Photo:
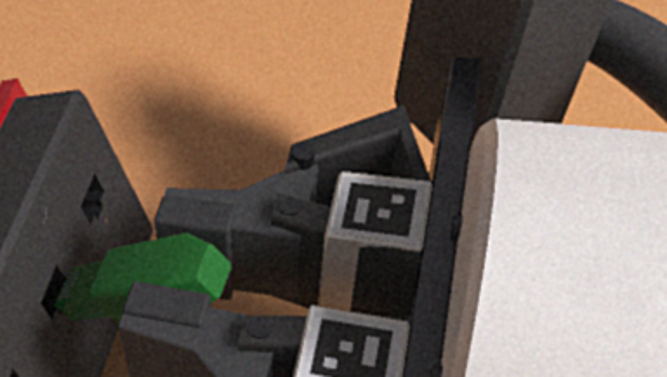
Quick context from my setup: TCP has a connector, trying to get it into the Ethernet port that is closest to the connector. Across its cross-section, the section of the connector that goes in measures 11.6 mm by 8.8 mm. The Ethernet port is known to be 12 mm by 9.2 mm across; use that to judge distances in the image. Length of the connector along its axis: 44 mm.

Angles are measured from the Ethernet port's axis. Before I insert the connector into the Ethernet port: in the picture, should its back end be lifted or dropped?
Dropped
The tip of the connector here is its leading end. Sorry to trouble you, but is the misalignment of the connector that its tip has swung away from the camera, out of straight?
Yes
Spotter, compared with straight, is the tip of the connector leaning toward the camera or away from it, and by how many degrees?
Away from the camera, 19.2°
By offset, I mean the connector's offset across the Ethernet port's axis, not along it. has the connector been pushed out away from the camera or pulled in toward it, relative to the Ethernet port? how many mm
pushed out away from the camera, 3 mm
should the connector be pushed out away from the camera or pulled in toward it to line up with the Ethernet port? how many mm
pulled in toward the camera, 3 mm
